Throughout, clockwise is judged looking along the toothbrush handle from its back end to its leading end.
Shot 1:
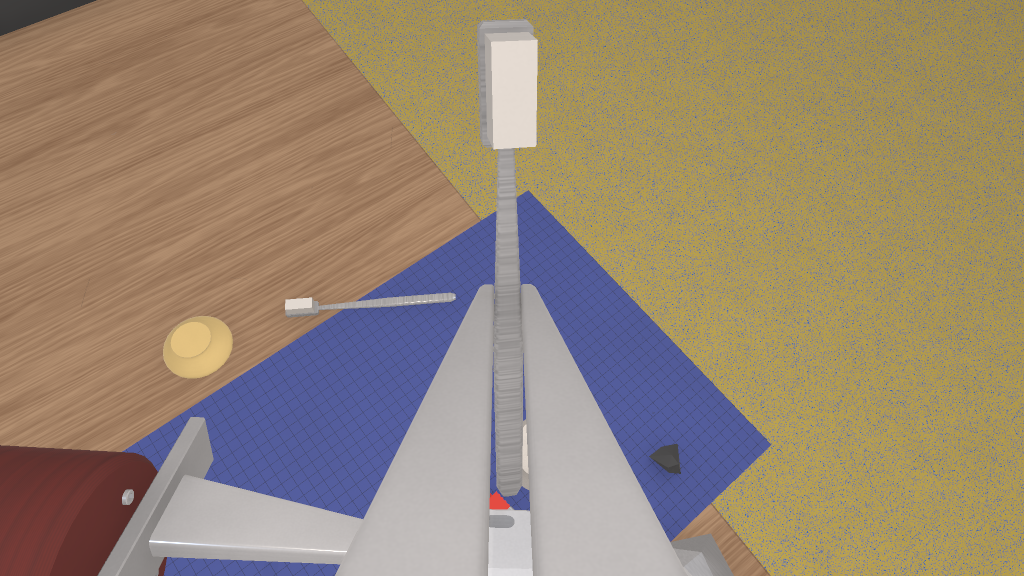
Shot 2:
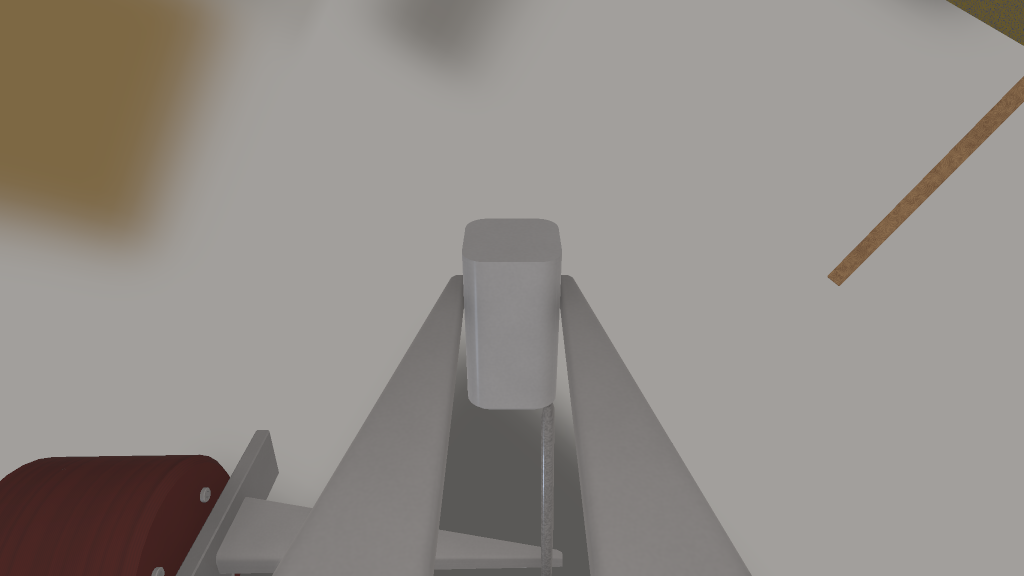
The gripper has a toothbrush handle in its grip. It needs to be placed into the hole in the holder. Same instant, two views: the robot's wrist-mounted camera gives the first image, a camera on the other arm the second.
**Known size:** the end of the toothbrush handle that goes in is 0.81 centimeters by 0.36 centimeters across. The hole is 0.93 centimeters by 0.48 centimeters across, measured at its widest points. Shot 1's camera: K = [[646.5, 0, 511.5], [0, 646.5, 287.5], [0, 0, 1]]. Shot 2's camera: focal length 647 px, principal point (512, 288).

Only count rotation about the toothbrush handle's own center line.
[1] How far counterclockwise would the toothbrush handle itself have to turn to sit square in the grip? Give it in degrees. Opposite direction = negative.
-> -9
